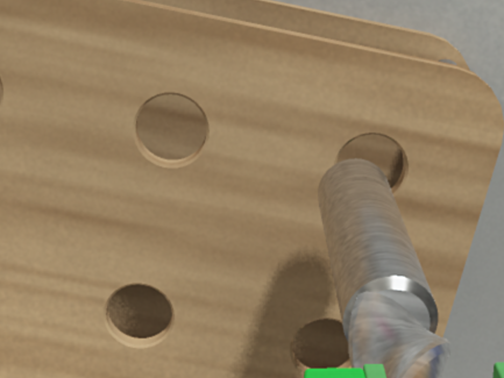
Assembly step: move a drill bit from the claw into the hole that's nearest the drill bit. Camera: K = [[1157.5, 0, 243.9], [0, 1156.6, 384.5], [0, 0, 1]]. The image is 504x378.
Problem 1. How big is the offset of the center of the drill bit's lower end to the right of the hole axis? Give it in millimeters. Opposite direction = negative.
-3

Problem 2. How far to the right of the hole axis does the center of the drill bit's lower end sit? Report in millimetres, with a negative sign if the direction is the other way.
-3
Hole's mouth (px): (370, 169)
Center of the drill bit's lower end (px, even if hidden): (352, 191)
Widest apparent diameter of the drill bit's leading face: 58 px
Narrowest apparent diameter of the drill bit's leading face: 54 px
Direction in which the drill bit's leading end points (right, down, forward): [0.00, -0.45, 0.89]
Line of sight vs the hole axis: 18°
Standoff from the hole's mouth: 9 mm
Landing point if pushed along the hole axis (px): (347, 172)
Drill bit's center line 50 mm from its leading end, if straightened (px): (396, 341)
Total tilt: 0°
